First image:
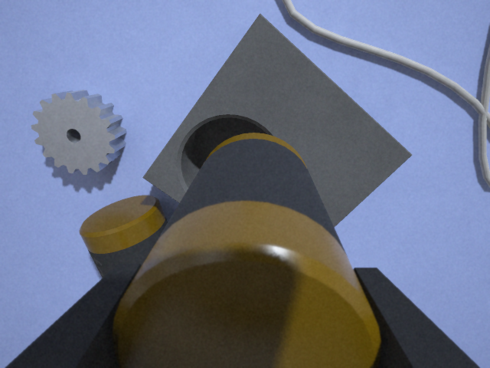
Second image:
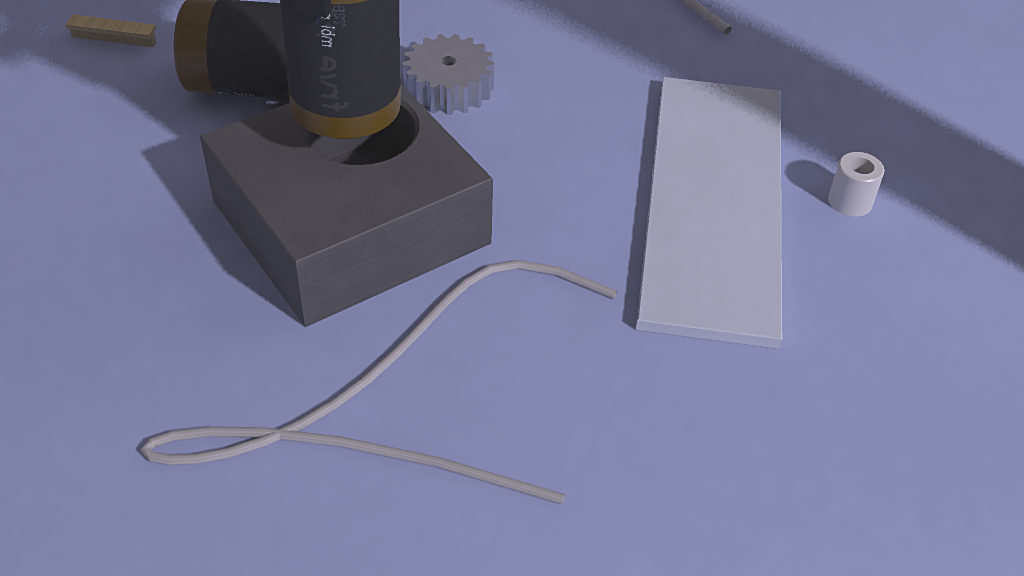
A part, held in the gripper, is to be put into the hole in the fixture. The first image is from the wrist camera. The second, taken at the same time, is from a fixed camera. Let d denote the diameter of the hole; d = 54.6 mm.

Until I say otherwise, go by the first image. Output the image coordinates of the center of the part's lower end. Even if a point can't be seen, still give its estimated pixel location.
[254, 185]

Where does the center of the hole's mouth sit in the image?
[230, 168]

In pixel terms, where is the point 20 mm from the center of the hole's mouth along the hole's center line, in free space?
[227, 182]

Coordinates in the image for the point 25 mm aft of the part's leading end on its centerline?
[252, 209]

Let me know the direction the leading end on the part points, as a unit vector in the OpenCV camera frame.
[0.05, -0.37, 0.93]

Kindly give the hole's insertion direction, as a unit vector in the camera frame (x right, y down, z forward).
[0.03, -0.38, 0.92]

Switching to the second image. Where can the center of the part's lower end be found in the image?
[345, 107]

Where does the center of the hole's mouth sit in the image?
[360, 126]

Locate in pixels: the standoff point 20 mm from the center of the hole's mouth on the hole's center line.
[358, 93]

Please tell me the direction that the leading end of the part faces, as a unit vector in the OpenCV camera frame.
[-0.06, 0.69, 0.72]

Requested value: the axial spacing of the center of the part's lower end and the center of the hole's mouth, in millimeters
21

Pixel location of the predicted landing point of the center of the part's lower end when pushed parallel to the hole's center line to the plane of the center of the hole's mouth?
[348, 141]

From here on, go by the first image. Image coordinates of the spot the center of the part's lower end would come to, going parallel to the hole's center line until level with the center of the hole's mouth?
[254, 170]

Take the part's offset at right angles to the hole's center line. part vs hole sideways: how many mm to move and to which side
13 mm, left

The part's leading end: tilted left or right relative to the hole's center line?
Right

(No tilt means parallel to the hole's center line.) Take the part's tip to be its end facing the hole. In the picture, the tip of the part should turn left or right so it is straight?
left

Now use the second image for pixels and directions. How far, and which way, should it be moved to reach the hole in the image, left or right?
6 mm right

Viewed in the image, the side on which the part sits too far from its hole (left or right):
Left
